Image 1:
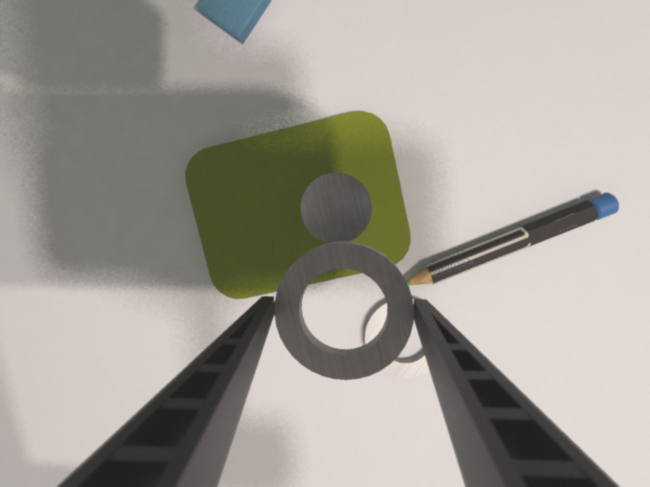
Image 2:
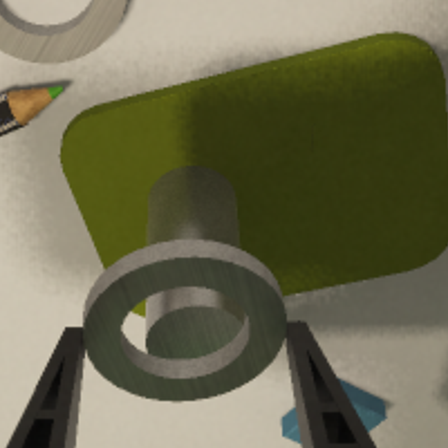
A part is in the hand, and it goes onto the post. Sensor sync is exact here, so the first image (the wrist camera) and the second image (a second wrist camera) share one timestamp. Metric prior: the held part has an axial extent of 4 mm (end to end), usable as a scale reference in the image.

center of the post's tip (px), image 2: [197, 343]
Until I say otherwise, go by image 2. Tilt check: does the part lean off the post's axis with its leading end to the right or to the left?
left
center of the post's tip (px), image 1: [336, 208]
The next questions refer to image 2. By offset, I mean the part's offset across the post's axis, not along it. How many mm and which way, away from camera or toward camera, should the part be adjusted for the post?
25 mm away from the camera.
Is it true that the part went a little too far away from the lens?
No
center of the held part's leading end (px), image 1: [344, 307]
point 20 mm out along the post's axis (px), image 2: [200, 419]
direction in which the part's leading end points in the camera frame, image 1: [0.10, -0.09, 0.99]
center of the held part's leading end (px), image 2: [183, 316]
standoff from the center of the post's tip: 18 mm
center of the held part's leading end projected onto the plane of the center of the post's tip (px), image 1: [344, 292]
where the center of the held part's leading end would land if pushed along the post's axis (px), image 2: [181, 248]
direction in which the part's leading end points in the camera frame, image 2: [-0.05, -0.73, 0.68]
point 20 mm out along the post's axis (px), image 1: [334, 209]
